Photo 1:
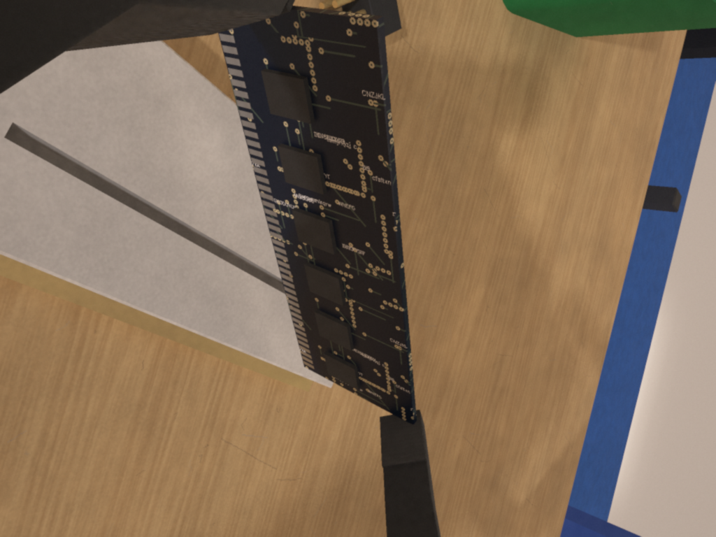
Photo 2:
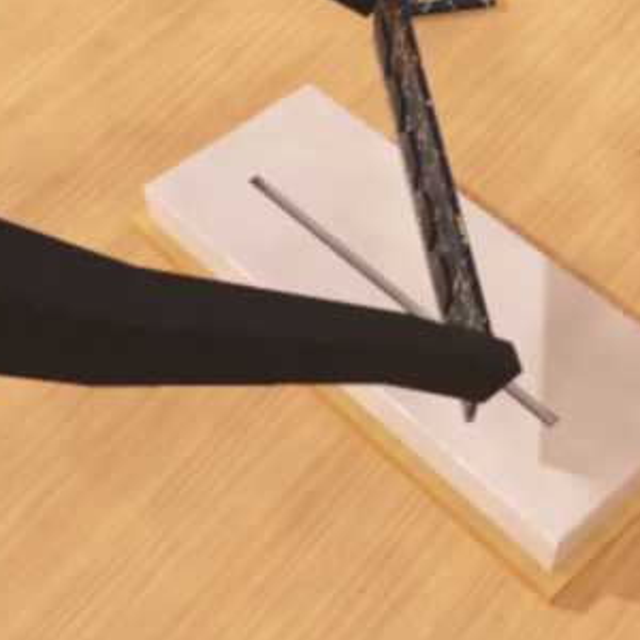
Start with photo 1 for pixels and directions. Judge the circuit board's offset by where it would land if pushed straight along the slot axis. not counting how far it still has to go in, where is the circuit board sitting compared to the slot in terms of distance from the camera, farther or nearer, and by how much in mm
farther, 2.1 mm
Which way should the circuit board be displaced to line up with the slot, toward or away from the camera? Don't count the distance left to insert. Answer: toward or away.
toward
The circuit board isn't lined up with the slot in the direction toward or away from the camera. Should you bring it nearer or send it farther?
Nearer
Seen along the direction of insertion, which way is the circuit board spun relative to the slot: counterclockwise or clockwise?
It's spun clockwise.
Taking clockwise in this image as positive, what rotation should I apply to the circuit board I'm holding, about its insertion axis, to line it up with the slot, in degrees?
-32°
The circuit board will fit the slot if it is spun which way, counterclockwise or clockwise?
counterclockwise
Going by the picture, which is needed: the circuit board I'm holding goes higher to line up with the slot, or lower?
lower
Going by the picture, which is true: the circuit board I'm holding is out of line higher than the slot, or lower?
higher
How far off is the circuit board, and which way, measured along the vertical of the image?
7.2 mm toward the top
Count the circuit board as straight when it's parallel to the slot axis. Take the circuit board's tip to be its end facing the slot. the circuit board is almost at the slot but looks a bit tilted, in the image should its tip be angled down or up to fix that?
its tip should be angled down.
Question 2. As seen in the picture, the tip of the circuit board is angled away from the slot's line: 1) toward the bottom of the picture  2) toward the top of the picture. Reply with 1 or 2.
2
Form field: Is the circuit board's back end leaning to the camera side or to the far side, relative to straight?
The back end leans 7° to the far side.
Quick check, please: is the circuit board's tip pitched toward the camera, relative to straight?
Yes
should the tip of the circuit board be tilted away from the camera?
yes
